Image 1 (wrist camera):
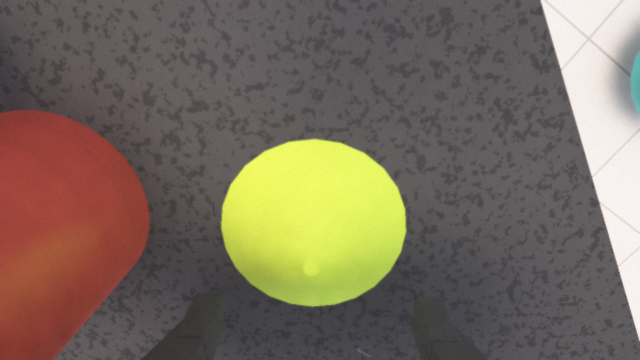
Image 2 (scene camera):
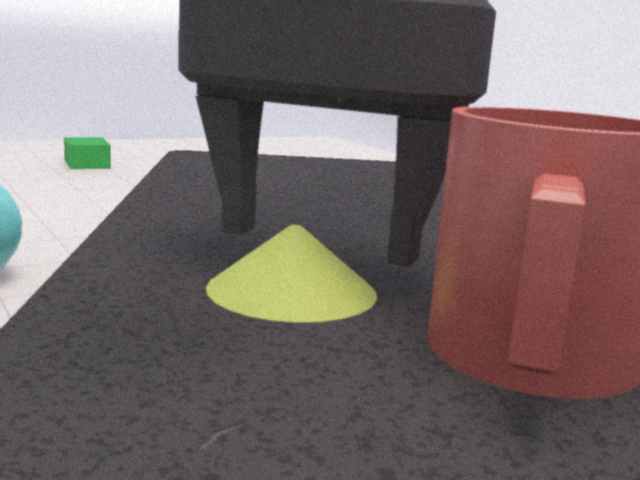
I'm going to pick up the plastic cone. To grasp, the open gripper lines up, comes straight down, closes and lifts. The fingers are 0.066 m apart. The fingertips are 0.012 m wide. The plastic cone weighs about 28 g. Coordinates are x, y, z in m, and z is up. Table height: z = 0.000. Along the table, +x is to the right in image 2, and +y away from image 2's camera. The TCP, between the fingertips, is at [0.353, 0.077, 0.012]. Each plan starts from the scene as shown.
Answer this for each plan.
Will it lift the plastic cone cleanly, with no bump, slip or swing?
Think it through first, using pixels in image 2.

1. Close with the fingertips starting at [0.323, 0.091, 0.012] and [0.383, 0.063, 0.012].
Open fingertips: [247, 231] and [391, 258]
Their height above the table: 0.012 m
Way in: clear.
Between the pads: nothing. They close 0.001 m short of it.
Answer: No.

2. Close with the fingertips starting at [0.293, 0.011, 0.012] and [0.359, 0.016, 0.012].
Open fingertips: [135, 289] and [335, 296]
Their height above the table: 0.012 m
Way in: clear.
Between the pads: nothing. They close 0.011 m short of it.
Answer: No.
